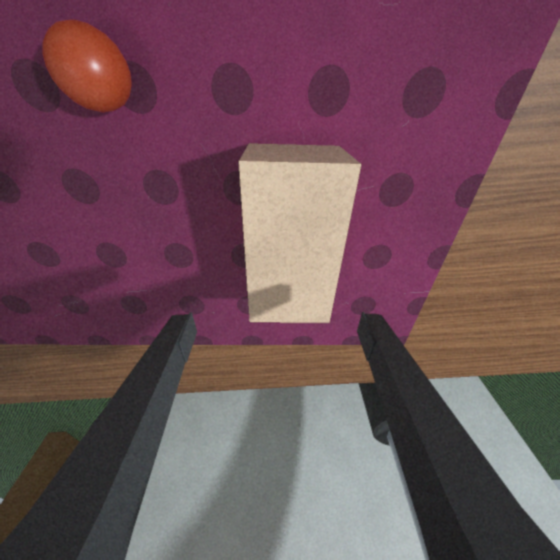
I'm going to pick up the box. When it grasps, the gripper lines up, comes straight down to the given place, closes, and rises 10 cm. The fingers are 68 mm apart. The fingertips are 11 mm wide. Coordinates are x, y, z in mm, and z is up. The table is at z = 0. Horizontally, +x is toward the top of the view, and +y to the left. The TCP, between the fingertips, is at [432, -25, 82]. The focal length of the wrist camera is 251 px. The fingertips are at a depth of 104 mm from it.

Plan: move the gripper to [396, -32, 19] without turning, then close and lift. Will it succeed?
Yes

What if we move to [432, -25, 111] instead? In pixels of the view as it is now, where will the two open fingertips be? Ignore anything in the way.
[170, 389] and [382, 387]

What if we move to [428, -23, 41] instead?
[212, 273] and [334, 273]

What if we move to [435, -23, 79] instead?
[190, 311] and [354, 311]

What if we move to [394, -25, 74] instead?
[213, 361] and [341, 360]
